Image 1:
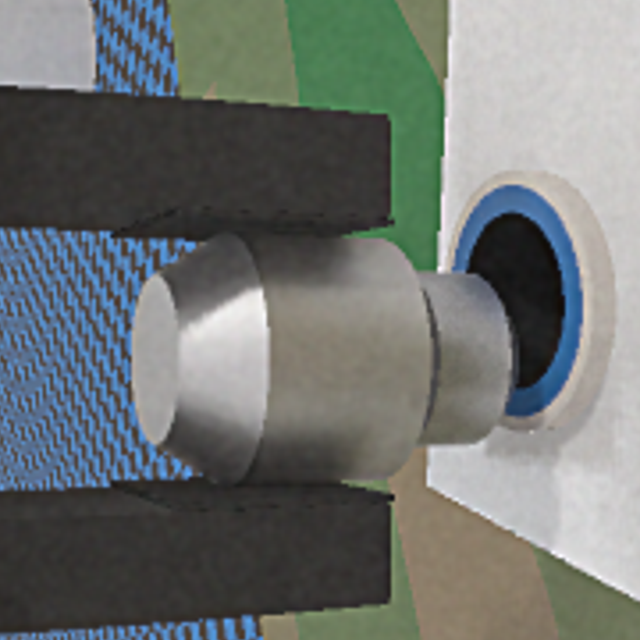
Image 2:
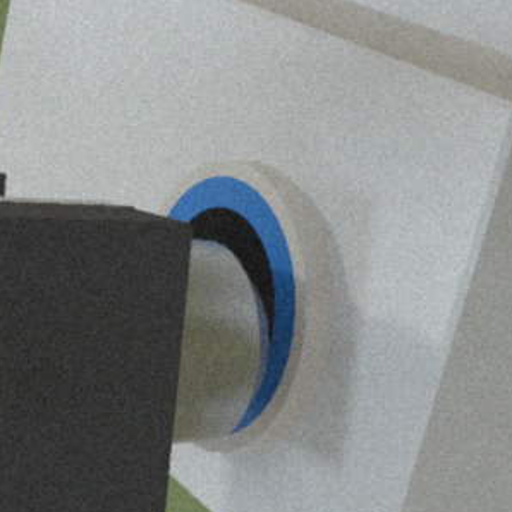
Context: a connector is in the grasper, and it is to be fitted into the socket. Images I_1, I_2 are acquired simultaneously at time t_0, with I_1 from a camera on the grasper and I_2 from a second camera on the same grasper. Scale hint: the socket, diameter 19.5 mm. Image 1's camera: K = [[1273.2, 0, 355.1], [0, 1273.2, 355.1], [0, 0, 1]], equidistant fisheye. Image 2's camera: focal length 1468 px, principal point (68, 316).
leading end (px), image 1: (486, 359)
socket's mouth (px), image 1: (512, 301)
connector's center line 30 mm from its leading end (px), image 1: (228, 359)
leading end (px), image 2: (229, 341)
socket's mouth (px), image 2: (214, 306)
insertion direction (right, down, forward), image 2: [0.87, 0.01, 0.49]
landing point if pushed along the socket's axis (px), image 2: (248, 341)
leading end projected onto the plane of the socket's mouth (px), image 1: (503, 357)
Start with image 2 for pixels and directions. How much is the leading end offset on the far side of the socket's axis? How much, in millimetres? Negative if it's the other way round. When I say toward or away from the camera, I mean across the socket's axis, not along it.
-5.7
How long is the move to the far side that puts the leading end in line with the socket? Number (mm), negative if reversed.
5.7
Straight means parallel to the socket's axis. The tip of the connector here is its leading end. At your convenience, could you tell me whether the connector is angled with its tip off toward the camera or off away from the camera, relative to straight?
Toward
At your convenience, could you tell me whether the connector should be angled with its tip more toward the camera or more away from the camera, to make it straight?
Away
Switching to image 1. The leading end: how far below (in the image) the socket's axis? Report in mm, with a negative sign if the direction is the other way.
6.2
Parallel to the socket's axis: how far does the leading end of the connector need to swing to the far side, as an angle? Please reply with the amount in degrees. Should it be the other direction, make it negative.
1.3
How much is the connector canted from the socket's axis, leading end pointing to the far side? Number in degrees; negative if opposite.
-1.3
